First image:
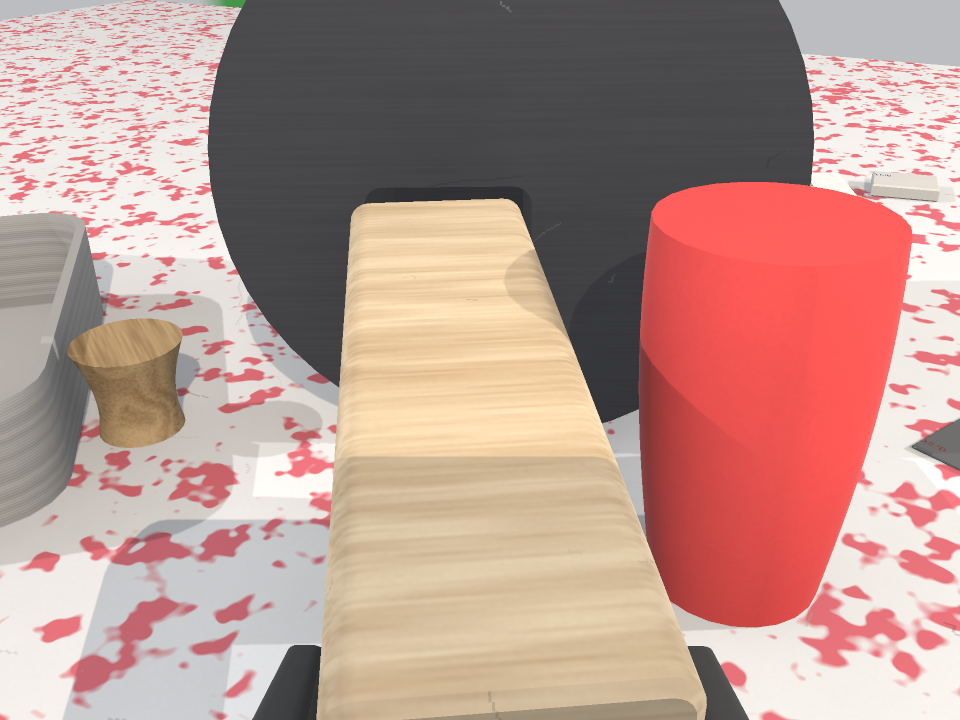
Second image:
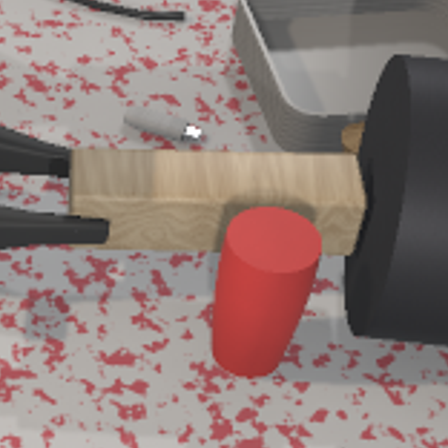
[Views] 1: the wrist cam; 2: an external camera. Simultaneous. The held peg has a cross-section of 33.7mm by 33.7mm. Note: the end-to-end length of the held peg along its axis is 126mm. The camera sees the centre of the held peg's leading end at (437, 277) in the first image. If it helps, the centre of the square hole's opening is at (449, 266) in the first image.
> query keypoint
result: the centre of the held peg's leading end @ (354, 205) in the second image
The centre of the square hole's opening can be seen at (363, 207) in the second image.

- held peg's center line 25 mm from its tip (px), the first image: (445, 332)
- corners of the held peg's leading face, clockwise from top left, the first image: (356, 207), (514, 202), (512, 341), (365, 348)
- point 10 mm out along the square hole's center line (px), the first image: (447, 284)
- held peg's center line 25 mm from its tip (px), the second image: (298, 203)
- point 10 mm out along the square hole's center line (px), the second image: (341, 205)
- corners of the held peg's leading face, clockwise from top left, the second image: (356, 154), (367, 203), (352, 255), (342, 206)
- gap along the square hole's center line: 3.8 mm
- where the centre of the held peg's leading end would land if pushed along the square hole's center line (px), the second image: (363, 206)
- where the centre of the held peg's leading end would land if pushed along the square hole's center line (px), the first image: (438, 270)
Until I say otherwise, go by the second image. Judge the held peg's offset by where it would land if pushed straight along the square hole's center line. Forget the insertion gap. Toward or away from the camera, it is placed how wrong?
Too far away from the camera
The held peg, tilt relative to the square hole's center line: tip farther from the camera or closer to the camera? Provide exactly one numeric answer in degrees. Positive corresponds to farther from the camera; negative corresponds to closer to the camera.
4
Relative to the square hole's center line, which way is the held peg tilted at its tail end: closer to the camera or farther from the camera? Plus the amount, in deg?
4 deg closer
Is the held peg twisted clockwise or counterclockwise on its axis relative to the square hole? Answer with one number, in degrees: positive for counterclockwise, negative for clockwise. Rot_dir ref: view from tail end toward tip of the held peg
0
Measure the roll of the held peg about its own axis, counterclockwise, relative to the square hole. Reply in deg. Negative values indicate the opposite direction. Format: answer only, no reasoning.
0
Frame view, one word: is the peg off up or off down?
up
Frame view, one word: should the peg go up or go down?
down
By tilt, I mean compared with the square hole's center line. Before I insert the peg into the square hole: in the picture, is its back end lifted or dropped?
Dropped
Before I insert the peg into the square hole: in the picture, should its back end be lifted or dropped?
Lifted
